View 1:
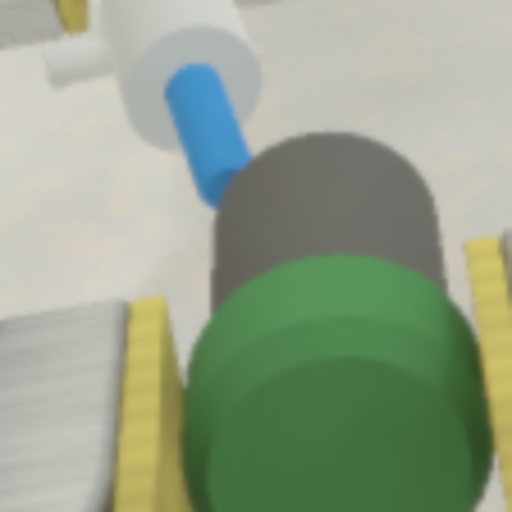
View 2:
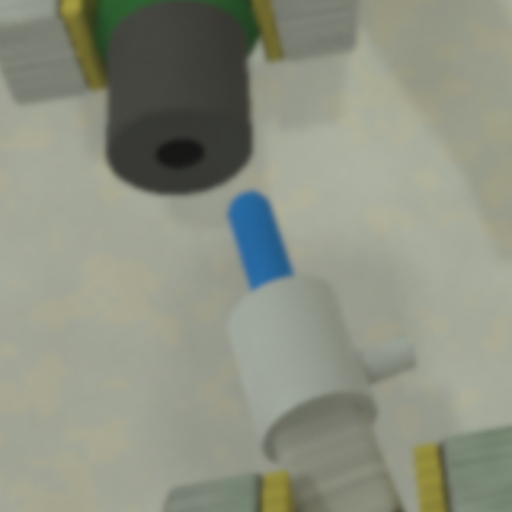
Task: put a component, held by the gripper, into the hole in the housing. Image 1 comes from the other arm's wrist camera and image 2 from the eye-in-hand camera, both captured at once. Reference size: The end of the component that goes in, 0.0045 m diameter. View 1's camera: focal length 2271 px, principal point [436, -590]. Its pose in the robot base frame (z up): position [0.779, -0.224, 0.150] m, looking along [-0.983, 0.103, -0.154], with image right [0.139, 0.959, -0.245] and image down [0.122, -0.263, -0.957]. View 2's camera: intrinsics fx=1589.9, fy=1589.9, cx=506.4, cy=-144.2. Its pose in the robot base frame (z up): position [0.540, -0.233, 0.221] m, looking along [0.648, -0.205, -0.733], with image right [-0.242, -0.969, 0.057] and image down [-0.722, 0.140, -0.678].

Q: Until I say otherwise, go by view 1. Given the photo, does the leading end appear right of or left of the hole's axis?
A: Left

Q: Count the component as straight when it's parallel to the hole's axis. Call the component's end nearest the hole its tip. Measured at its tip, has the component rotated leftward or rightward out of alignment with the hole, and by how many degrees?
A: Rightward, 11.9°

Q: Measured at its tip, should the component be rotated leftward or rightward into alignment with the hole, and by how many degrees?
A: Leftward, 11.9°

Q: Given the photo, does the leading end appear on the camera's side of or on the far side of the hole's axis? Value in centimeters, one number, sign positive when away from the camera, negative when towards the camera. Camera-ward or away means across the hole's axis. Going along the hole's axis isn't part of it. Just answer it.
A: 0.12

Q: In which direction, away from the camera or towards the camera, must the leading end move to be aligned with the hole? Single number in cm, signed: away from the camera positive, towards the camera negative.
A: -0.12

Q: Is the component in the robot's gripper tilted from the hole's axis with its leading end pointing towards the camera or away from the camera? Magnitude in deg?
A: Away, 0.3 deg

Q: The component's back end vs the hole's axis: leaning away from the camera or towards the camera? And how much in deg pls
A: Towards, 0.3 deg
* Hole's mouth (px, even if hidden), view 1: [325, 229]
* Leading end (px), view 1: [230, 190]
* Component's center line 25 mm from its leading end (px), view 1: [168, 21]
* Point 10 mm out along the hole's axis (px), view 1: [320, 149]
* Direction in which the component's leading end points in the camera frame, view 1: [0.29, 0.22, -0.93]
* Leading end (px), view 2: [246, 202]
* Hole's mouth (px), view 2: [180, 153]
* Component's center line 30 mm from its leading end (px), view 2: [329, 457]
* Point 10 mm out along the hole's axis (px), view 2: [182, 234]
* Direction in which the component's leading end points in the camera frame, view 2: [-0.36, -0.60, 0.72]
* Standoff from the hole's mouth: 0.73 cm
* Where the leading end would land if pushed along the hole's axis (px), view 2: [243, 145]
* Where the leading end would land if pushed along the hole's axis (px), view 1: [229, 251]

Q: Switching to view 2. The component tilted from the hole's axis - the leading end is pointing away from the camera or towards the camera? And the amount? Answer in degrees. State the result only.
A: Away, 3.8 deg

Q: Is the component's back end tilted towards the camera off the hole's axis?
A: Yes

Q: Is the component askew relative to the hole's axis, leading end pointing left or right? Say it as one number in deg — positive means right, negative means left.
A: -11.3

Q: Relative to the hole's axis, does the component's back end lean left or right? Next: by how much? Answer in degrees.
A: Right, 11.3 deg
